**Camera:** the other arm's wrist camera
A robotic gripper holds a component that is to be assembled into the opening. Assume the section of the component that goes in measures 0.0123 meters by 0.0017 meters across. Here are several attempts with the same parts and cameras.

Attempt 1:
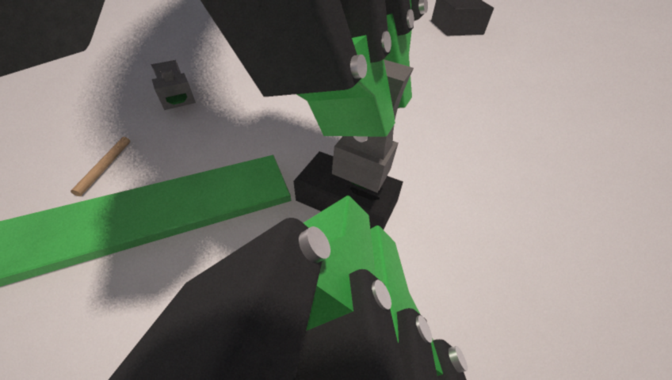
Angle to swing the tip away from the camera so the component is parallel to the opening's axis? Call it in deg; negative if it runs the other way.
-1

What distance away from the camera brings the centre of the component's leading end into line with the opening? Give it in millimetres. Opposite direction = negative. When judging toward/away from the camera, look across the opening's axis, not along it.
-1.0

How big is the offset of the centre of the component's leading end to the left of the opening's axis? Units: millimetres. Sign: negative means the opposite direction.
2.5
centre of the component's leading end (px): (359, 185)
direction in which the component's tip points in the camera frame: [-0.07, 0.66, 0.75]
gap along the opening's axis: 4.1 mm

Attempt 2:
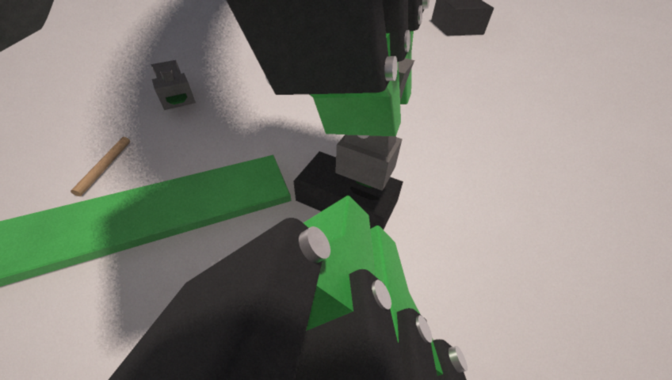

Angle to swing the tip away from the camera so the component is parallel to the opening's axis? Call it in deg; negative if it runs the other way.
0

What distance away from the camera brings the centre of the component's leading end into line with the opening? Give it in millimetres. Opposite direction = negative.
-0.2

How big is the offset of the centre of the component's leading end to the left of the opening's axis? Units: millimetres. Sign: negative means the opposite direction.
0.6
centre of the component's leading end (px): (363, 184)
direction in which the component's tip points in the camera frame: [-0.03, 0.67, 0.74]
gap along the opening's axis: 6.0 mm

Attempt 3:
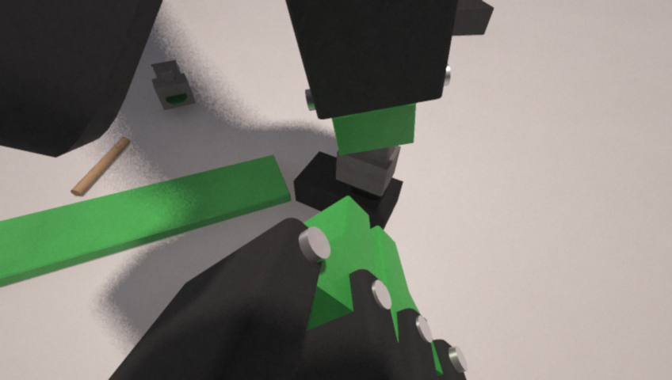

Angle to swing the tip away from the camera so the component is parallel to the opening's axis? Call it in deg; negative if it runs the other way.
0

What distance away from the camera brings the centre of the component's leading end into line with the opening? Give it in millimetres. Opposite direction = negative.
-0.3

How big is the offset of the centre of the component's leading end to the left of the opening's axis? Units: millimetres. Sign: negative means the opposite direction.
0.5
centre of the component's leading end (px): (363, 190)
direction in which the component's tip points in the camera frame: [-0.03, 0.67, 0.74]
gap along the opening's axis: 2.3 mm

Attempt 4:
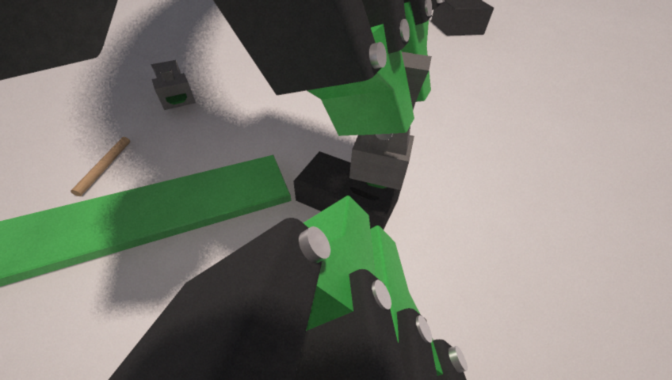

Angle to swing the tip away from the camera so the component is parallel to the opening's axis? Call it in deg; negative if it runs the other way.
0

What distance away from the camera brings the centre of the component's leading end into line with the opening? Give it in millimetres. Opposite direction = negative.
0.9

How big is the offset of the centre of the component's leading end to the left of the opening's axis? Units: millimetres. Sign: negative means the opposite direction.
-4.3
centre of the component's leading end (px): (375, 185)
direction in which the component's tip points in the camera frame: [-0.03, 0.67, 0.74]
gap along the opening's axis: 7.3 mm

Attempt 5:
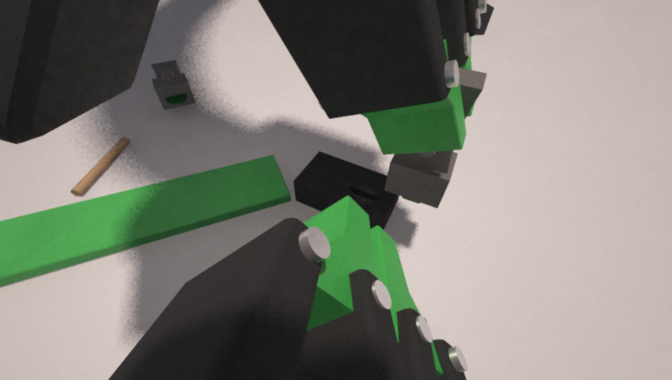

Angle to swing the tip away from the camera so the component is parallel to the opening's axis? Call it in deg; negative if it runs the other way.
-1

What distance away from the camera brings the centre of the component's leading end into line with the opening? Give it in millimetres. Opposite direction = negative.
3.2

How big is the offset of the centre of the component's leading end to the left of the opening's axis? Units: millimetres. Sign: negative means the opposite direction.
-19.0
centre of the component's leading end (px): (411, 199)
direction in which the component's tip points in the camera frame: [-0.01, 0.66, 0.75]
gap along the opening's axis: 6.9 mm

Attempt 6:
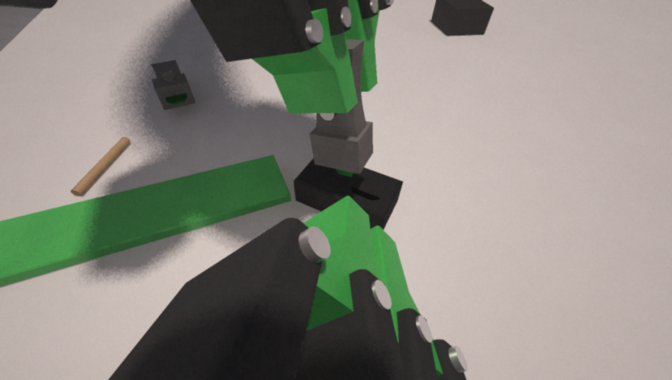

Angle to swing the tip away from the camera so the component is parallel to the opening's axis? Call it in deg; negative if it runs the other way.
5

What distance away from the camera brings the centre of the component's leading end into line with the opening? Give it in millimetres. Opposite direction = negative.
-4.1

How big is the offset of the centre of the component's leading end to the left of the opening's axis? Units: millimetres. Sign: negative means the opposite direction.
8.7
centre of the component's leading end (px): (345, 174)
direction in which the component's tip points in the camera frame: [0.09, 0.75, 0.66]
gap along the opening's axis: 6.7 mm

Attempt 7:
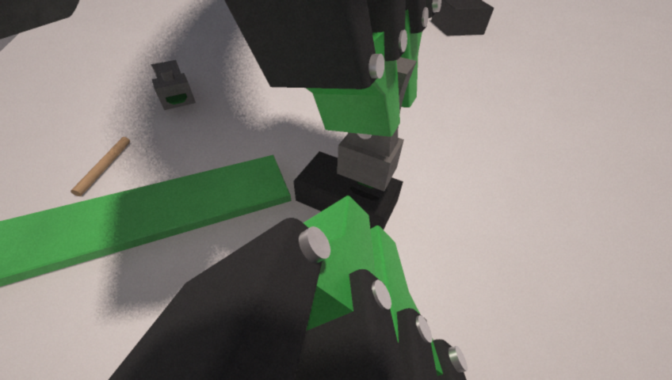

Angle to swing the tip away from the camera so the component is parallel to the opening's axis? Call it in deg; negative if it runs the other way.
0

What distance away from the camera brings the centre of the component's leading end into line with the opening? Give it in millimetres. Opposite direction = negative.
0.0

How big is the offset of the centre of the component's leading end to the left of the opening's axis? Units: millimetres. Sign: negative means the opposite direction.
0.0
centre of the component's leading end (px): (365, 184)
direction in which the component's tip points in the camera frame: [-0.03, 0.67, 0.74]
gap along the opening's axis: 5.9 mm
